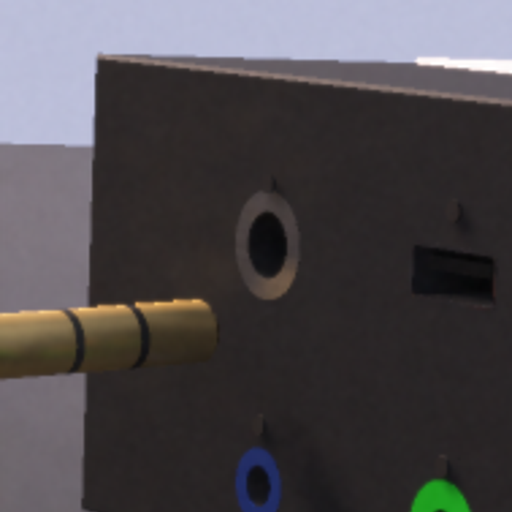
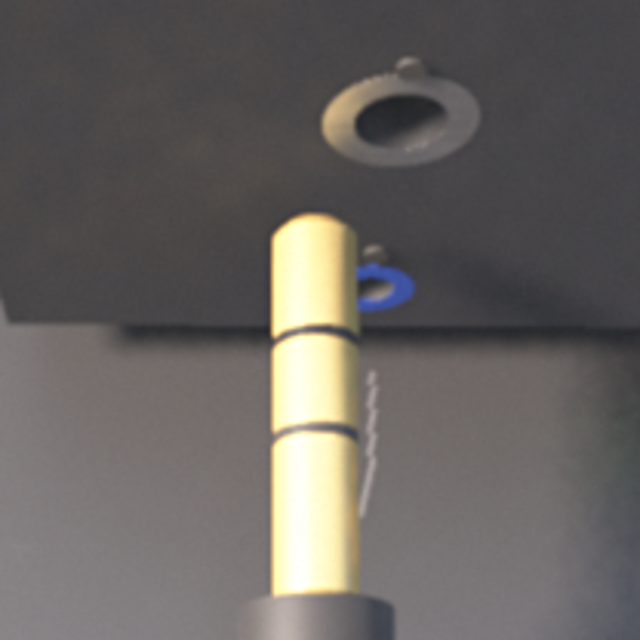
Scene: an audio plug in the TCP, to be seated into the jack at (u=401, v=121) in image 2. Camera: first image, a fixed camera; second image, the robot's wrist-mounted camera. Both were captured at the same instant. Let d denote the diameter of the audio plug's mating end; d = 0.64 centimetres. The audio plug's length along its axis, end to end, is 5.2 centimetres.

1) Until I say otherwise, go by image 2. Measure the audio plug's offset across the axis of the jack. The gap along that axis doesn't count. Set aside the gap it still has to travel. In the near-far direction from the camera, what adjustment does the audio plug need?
Move it nearer the camera.
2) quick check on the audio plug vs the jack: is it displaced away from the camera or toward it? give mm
away from the camera, 8.7 mm
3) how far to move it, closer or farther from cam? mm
closer, 8.7 mm
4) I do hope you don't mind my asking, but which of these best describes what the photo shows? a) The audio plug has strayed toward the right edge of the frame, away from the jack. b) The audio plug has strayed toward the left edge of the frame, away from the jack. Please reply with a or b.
b
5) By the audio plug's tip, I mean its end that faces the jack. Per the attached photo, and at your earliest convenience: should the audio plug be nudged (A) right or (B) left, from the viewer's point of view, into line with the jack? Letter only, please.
A
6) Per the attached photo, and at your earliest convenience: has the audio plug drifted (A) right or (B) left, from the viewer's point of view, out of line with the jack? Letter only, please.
B
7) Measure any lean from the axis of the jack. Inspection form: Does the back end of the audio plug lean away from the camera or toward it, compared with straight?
The back end leans 2° away from the camera.
